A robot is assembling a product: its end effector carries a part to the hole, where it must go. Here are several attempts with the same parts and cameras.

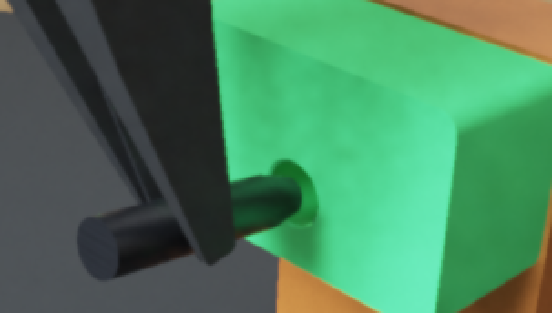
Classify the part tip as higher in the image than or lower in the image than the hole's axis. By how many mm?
0 mm
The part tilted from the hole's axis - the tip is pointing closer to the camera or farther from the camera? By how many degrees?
4 degrees farther
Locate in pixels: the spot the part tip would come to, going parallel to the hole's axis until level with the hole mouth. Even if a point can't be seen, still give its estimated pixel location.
(300, 190)
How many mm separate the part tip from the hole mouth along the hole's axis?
4 mm

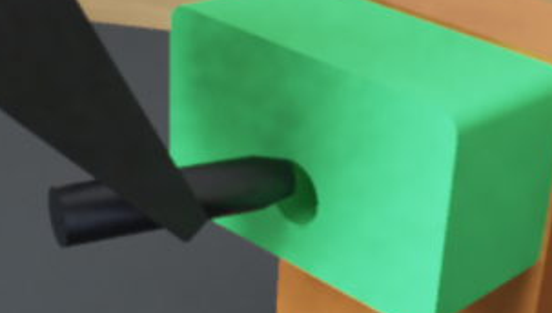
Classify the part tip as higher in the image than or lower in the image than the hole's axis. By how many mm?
4 mm higher
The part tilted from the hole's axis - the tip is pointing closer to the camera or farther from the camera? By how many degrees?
15 degrees closer
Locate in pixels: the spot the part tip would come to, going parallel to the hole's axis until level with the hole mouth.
(293, 174)
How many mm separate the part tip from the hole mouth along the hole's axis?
2 mm

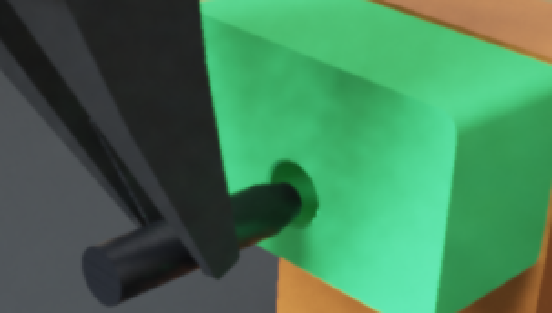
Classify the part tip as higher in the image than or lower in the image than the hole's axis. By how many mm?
1 mm lower
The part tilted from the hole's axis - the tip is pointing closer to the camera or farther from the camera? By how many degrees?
0 degrees
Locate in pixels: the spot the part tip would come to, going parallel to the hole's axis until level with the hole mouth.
(289, 199)
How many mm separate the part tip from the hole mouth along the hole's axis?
0 mm

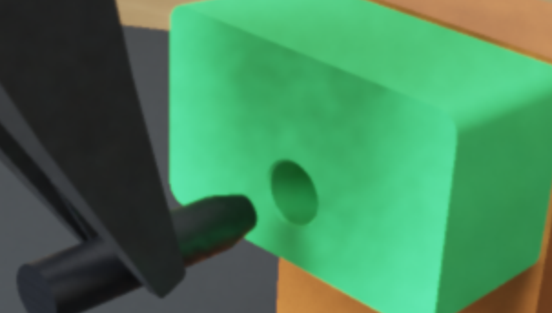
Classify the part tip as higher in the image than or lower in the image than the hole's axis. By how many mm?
0 mm
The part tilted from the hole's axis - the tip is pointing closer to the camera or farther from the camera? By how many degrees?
0 degrees
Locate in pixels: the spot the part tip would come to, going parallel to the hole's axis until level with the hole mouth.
(290, 193)
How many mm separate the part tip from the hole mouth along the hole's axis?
14 mm
